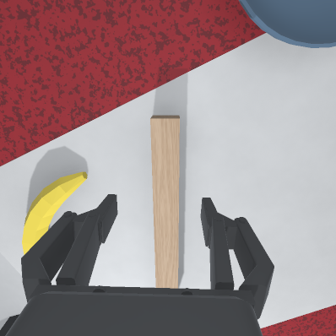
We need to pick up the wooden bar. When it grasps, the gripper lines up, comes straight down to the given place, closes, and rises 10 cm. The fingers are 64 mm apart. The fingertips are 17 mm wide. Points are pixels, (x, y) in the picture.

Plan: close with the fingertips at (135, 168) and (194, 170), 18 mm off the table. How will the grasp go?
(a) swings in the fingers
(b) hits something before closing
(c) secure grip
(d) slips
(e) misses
c
